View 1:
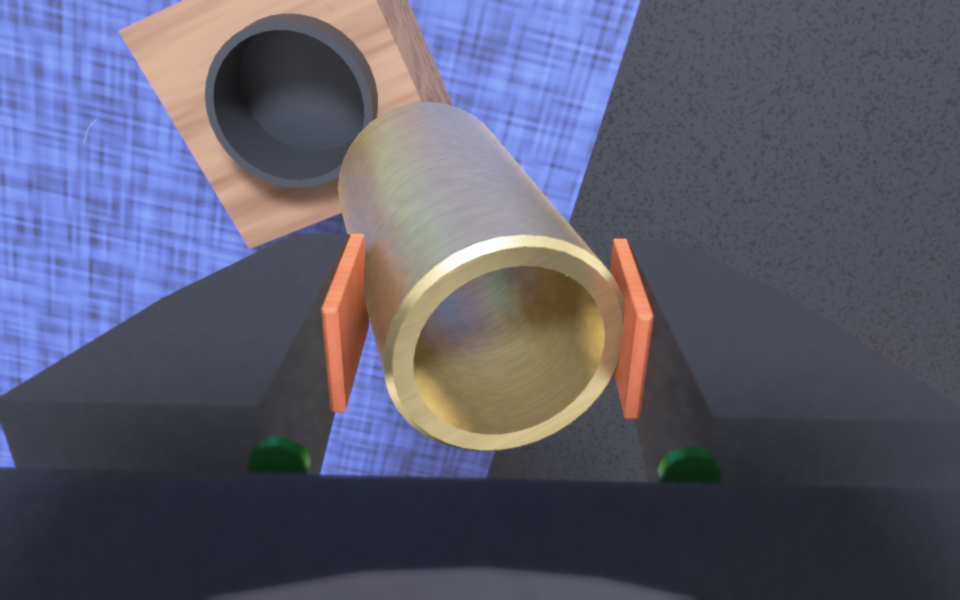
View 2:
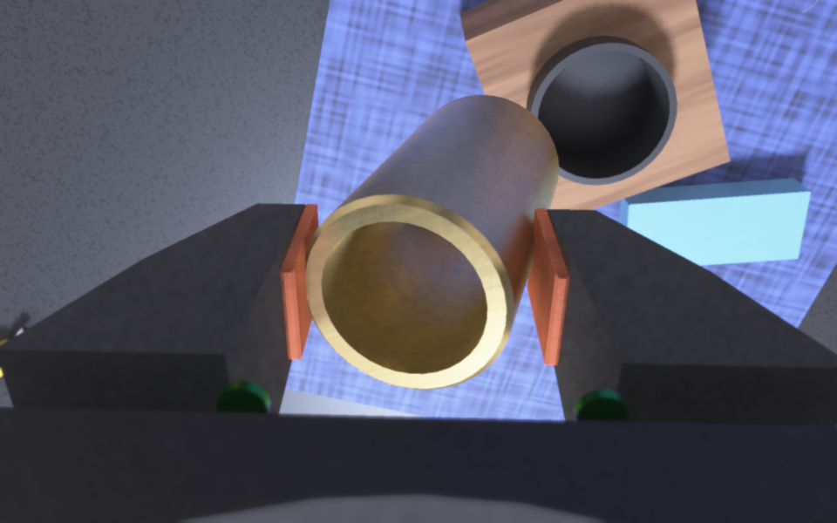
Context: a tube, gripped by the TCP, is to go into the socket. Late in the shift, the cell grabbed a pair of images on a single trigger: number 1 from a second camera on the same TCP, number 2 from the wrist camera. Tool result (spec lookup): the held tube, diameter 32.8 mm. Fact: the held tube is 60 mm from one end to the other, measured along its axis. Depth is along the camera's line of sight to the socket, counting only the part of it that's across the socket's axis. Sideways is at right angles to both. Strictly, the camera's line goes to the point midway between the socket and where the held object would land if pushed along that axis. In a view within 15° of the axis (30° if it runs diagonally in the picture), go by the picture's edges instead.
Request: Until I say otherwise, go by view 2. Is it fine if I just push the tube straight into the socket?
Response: Not yet. Tilt the tube's rear end 13° right and 8° to the far side, pivoting on its leading end. Move the tube 31.2 mm right and 19.2 mm to the far side. Then slide it straight in.
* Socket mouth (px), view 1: [289, 108]
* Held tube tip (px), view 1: [424, 187]
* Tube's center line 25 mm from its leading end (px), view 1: [452, 242]
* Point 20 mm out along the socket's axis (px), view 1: [268, 132]
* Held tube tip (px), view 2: [483, 169]
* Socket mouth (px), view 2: [603, 117]
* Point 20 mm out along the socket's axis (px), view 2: [619, 140]
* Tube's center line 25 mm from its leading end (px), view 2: [456, 212]
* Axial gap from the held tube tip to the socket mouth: 47.4 mm
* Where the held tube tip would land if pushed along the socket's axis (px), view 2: [472, 108]
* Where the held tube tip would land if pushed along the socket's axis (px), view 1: [439, 118]
